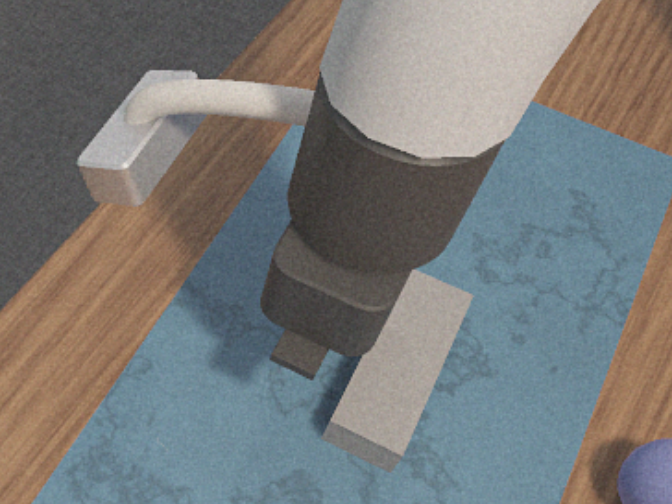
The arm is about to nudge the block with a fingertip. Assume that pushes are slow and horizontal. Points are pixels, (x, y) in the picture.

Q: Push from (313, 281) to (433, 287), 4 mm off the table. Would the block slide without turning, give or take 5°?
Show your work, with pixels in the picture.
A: In the picture, it goes mostly right.
The center of mass is at (399, 365). Projected to the push's height, it's at (395, 371).
The push's line passes above the center of mass.
Pushing right, above the center of mass, turns it clockwise.
Answer: No.
